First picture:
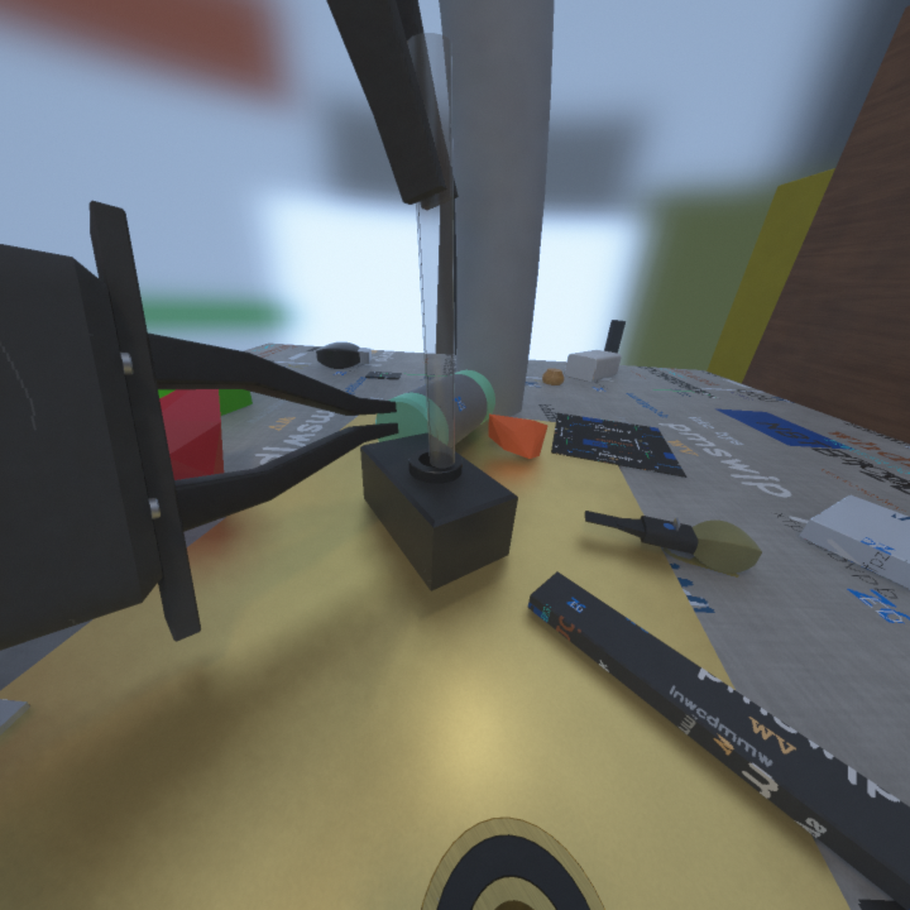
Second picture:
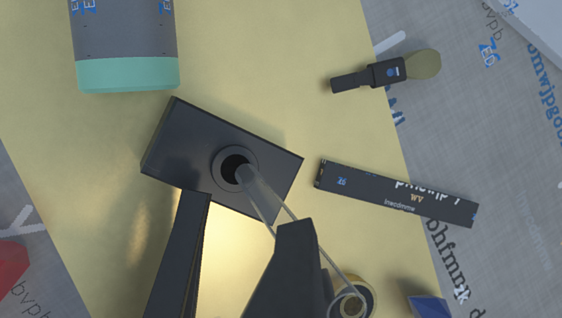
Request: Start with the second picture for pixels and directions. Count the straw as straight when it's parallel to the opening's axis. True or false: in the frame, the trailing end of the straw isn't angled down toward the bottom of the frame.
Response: False
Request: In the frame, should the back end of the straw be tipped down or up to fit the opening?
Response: up
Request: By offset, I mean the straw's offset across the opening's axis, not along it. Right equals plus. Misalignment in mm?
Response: 5 mm
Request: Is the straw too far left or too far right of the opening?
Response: right
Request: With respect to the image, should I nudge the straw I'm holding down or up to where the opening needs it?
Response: up
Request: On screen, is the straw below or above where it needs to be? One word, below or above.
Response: below
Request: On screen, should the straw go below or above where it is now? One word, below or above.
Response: above
